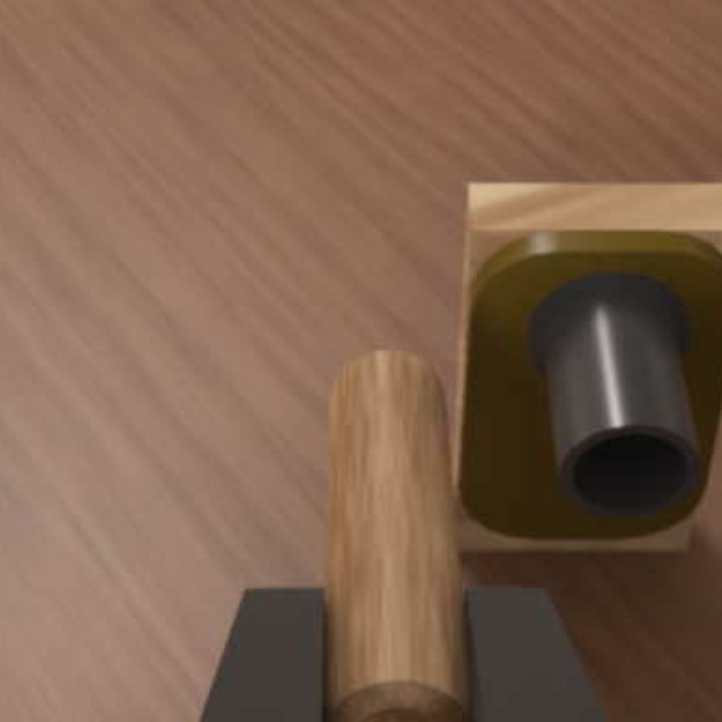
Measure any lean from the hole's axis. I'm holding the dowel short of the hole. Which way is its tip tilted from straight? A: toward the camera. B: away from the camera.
B
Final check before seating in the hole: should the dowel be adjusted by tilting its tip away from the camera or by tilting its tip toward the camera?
It should be adjusted by tilting its tip 15.8° toward the camera.
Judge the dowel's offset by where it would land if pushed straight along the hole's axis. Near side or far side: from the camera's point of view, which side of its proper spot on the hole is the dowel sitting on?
Near side
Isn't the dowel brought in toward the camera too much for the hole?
Yes
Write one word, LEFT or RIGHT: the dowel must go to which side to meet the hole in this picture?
RIGHT
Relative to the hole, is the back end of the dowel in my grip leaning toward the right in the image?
Yes
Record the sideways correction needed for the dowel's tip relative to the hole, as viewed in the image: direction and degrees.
Right, 1.6°
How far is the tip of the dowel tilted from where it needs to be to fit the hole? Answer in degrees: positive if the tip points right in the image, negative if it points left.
-1.6°
